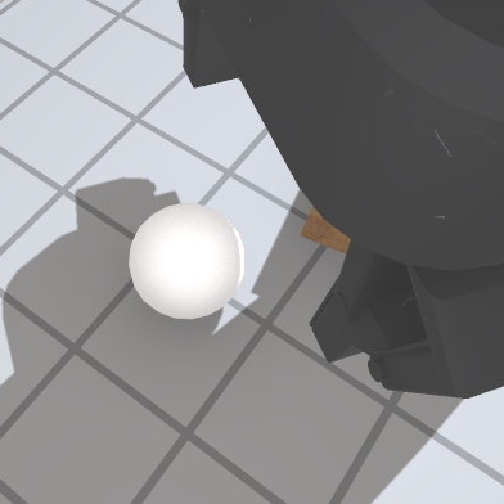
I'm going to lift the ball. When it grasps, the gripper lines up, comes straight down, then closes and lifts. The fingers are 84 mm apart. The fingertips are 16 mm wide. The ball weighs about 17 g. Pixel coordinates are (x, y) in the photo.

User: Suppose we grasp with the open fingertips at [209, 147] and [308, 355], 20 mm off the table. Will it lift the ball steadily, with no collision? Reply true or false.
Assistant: false
